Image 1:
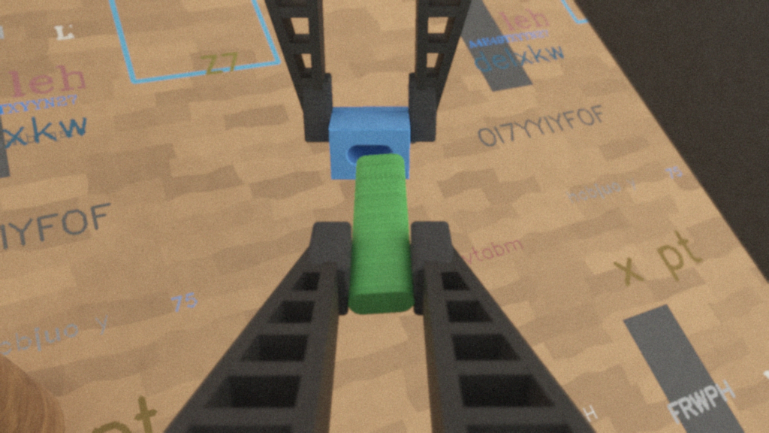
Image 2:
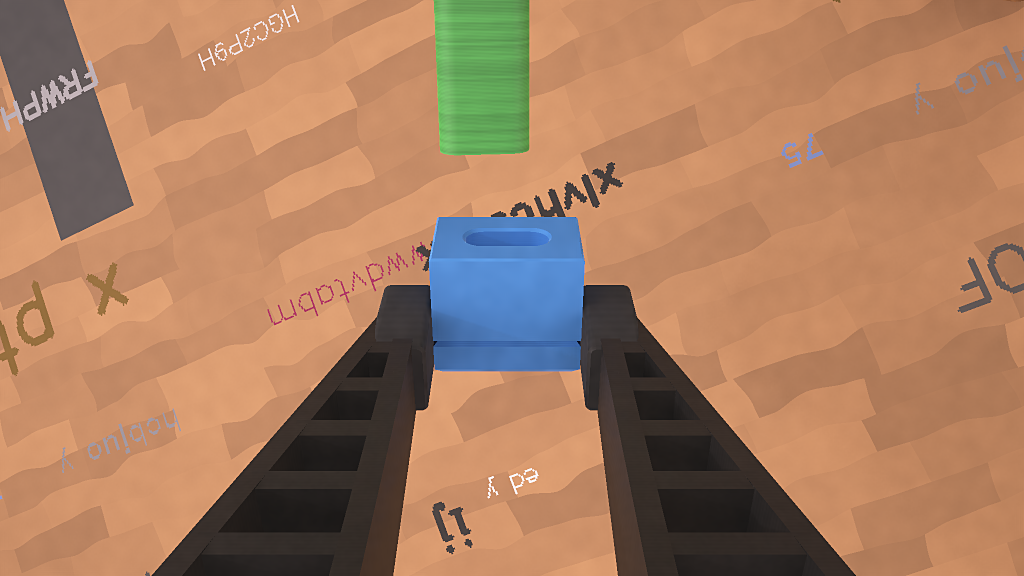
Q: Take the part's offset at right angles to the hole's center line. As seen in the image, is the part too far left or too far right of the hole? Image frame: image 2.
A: Too far left
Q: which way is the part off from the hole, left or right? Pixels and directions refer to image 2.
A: left
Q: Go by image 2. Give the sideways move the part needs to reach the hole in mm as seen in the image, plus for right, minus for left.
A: +4 mm
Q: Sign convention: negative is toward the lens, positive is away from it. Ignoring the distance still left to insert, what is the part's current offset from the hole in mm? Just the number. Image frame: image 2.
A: -5
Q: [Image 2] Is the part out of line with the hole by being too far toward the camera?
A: Yes
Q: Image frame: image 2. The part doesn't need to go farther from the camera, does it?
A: Yes, it does.
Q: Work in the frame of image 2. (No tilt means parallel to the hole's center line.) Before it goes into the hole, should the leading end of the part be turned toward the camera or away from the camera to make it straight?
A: away
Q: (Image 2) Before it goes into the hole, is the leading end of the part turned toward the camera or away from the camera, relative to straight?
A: toward
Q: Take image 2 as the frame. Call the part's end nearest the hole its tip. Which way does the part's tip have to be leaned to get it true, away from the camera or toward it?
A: Away
